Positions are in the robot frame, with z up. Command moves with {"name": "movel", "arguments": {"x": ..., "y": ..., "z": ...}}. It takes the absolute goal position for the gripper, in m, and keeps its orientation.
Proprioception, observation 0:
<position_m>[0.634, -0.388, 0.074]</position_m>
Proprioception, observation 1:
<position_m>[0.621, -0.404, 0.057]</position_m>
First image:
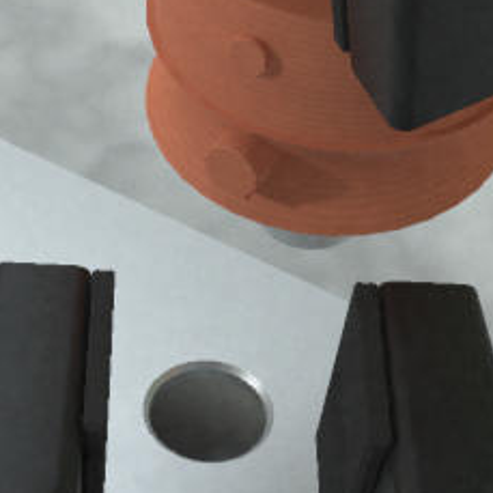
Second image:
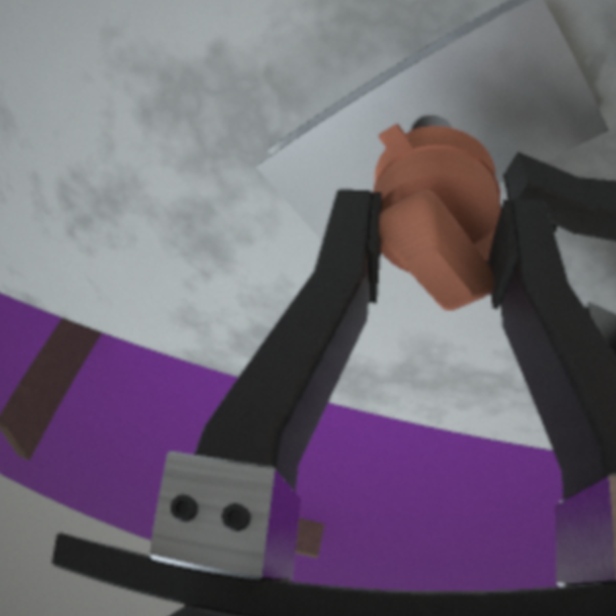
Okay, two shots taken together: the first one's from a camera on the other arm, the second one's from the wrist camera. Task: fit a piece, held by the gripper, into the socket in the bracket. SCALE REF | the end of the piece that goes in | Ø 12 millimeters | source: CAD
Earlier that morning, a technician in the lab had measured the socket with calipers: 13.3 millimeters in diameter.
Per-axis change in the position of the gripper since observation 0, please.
[-0.013, -0.016, -0.017]
